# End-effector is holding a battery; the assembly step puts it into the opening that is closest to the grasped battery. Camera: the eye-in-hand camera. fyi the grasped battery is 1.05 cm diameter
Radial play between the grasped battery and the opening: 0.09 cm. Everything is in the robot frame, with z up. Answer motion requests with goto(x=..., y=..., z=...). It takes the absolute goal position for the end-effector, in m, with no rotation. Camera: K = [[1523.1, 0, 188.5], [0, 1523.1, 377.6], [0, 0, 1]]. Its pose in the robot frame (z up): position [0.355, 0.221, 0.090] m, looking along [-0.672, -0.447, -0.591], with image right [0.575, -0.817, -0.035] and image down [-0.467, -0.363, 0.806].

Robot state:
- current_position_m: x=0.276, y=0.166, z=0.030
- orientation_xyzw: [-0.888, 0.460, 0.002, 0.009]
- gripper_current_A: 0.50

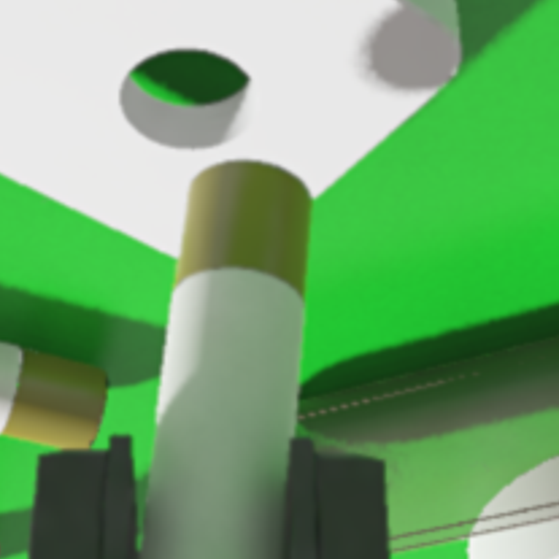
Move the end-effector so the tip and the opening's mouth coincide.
goto(x=0.273, y=0.171, z=0.019)
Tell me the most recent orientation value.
[-0.888, 0.460, 0.002, 0.009]
